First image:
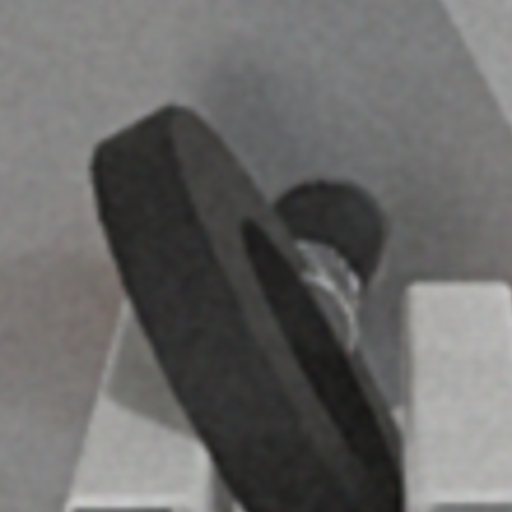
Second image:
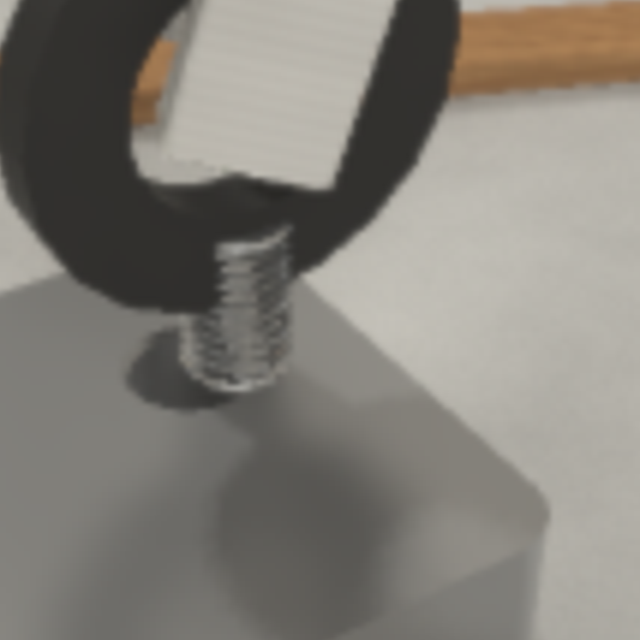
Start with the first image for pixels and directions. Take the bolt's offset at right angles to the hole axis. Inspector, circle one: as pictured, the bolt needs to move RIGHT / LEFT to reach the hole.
Right
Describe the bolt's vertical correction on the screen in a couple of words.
Move it up
